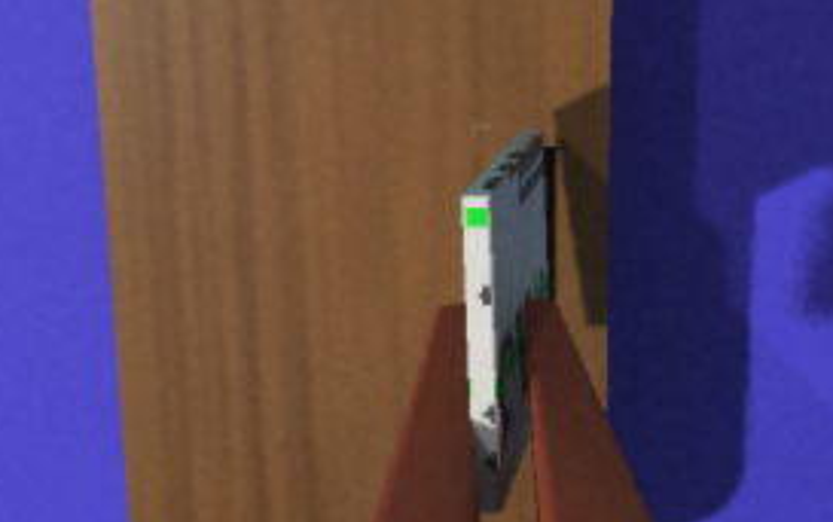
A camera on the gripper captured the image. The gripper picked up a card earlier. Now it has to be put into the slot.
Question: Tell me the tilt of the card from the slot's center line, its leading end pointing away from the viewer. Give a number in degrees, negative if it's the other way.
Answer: 10
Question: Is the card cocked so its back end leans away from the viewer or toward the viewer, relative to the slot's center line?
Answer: Toward
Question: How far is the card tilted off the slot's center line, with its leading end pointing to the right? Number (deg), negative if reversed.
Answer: 8
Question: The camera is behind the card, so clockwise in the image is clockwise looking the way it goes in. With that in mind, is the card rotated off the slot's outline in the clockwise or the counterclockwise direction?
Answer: It's rotated off in the counterclockwise direction.
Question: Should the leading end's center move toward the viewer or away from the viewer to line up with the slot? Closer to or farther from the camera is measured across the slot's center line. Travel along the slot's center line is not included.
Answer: Away
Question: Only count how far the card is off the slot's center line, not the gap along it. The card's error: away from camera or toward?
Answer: Toward the camera.
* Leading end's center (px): x=536, y=253
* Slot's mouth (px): x=542, y=262
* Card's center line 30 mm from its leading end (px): x=486, y=347
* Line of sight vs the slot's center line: 24°
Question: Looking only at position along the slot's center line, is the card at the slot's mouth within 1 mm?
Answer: No
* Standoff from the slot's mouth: 7 mm
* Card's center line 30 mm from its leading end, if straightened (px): x=542, y=411
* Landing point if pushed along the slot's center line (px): x=535, y=226
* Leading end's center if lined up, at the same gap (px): x=544, y=290
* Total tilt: 13°
